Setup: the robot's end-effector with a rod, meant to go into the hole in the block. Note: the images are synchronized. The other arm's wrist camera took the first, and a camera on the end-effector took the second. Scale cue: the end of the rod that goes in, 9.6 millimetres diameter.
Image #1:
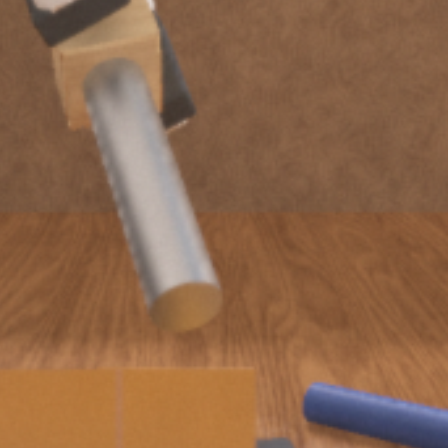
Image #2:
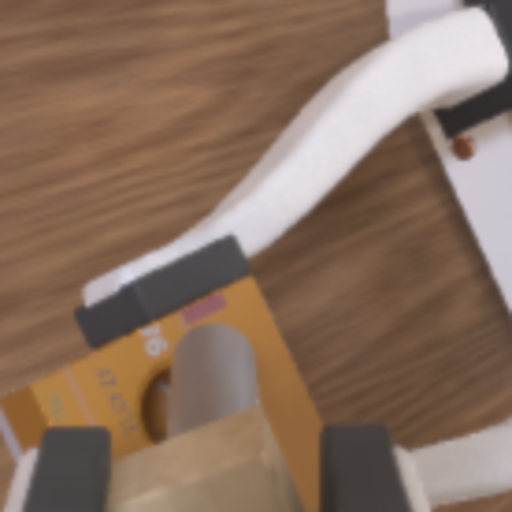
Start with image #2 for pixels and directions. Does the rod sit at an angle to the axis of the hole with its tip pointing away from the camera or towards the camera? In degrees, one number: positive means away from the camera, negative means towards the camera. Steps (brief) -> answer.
Tip at (213,363)
30 mm back along its center line: (214,452)
If it were straight, that would be at (334,321)
The difference has a component of 129.7 px towards the camera
At about 9.16 px/mm, that's 129.7 / 9.16 = 14.2 mm
Its rear end leans asin(14.2 / 30) = 28° that way, so its tip points away from the camera
=> +28
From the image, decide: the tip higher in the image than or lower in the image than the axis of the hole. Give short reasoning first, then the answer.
Tip at (213,363), hole at (188,410)
Gap along the axis ≈ 9.0 mm
Pushed straight in, it lands at (183,373)
Its miss has a component of 37.1 px up in the image
Scale that way ≈ 8.4 px/mm
Offset = 37.1 / 8.4 = 4.4 mm
=> Higher
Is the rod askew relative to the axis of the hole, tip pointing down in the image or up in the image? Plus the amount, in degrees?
17° up
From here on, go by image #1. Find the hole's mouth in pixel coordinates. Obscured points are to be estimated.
(153,379)
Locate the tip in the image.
(186,307)
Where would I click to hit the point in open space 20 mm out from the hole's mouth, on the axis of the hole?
(151,223)
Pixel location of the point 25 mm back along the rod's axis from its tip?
(141,170)
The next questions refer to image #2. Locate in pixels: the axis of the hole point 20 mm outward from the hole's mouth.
(258,390)
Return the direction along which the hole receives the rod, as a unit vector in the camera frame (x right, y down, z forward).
[-0.40, 0.11, 0.91]
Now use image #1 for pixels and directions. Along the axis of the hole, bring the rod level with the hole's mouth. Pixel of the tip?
(187,378)
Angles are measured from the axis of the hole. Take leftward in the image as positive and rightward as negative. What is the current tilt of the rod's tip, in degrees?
-13°
